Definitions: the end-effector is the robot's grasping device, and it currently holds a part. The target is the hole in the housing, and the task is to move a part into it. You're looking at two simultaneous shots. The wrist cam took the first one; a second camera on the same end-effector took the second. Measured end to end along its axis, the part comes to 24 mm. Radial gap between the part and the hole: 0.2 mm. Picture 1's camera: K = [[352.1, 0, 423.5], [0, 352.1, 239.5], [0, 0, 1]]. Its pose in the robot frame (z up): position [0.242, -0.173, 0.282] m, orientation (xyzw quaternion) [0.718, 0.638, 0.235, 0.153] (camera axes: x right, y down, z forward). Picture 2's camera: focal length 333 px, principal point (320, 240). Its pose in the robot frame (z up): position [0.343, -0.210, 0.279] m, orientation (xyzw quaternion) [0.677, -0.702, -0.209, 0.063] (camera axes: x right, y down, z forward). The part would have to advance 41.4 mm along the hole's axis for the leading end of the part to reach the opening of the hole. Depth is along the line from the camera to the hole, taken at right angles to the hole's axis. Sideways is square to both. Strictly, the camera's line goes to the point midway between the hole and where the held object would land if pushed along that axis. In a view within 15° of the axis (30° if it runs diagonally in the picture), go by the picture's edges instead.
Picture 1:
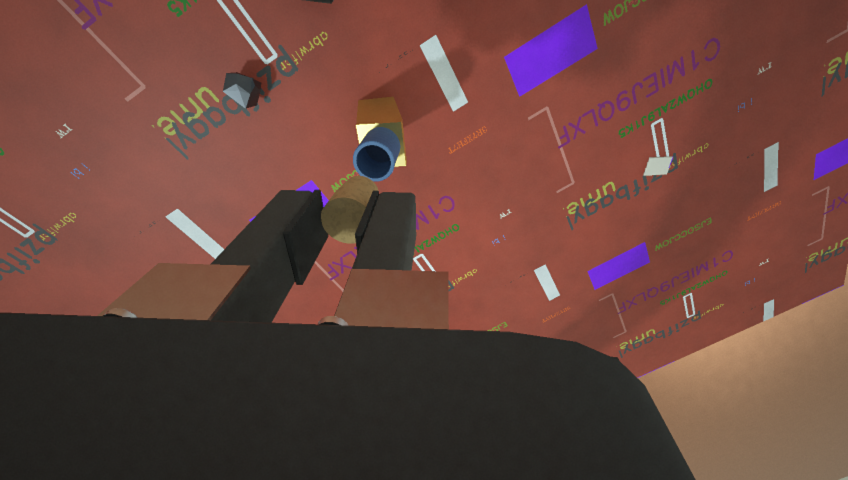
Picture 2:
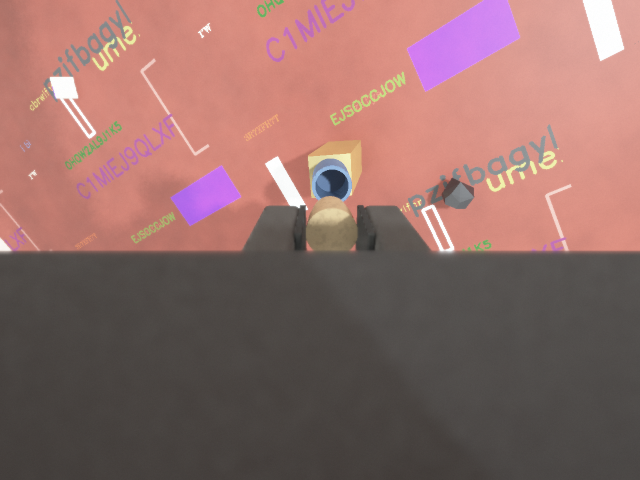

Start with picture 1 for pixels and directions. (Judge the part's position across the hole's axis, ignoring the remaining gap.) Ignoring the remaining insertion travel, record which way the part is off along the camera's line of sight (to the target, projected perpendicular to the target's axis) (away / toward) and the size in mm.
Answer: Toward, 3.0 mm
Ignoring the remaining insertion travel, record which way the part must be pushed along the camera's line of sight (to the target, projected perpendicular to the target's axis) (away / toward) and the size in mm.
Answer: Away, 3.0 mm
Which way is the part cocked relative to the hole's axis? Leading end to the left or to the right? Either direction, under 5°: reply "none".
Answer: none
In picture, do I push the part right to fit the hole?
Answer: No
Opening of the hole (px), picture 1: (373, 162)
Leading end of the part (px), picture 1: (361, 192)
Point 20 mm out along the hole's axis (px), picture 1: (366, 177)
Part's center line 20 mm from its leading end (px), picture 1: (349, 215)
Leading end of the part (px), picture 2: (329, 213)
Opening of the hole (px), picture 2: (331, 186)
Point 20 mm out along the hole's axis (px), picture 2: (333, 195)
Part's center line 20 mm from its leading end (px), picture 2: (331, 229)
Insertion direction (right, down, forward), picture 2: [0.00, -0.37, 0.93]
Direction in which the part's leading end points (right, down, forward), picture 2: [0.00, -0.37, 0.93]
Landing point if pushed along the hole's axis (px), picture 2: (327, 190)
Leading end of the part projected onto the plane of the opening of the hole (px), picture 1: (377, 158)
